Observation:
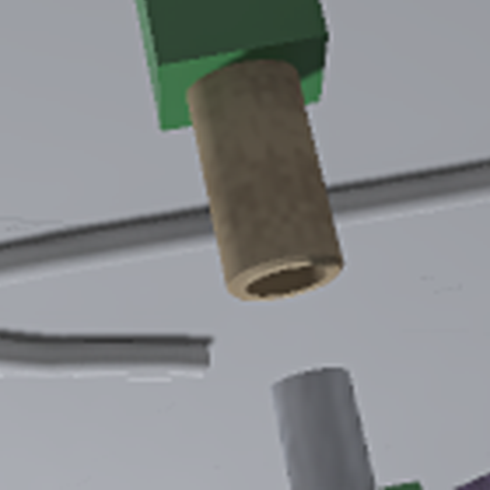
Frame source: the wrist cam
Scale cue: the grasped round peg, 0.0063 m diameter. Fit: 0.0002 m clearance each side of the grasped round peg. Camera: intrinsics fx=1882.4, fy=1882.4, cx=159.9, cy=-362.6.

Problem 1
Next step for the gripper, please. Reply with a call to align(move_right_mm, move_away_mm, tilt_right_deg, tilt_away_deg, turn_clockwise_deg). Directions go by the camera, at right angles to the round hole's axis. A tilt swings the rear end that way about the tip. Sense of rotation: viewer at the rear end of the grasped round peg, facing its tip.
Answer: align(0.0, 0.1, 0, 0, 0)
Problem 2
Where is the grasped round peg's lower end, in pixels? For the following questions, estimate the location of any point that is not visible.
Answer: (309, 381)
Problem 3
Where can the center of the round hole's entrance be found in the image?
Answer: (286, 281)
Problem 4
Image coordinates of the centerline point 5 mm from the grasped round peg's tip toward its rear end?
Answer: (324, 449)
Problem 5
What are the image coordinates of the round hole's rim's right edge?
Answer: (327, 272)
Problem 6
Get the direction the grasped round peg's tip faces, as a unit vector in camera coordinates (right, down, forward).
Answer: [-0.18, -0.79, 0.58]
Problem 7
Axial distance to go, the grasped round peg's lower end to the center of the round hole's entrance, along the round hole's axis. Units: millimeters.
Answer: 8 mm
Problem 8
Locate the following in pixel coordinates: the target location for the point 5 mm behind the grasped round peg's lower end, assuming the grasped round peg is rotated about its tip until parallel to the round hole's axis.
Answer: (324, 449)
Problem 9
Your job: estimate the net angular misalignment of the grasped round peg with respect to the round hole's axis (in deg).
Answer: 0 deg
